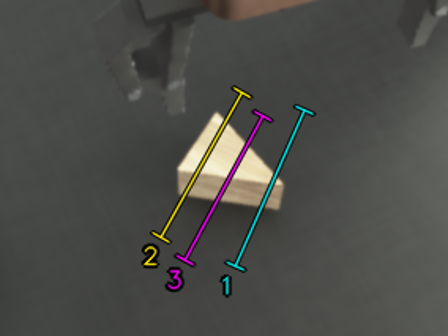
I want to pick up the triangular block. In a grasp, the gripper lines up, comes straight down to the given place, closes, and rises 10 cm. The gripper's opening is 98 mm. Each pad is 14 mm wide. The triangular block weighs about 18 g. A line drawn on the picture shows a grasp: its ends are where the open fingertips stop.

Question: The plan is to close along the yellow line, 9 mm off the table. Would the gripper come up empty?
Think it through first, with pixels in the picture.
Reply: Open fingertips: [160, 237] and [242, 92]
Way in: clear.
The fingers overlap it by 20 mm from their tips.
Width at the pads: 38 mm
Once gripped, the pads press on it head-on.
Weight: about 18 g
Center of mass: [224, 168], 14 mm horizontally from the middle of where it's gripped
The pads can hold that.
Answer: No
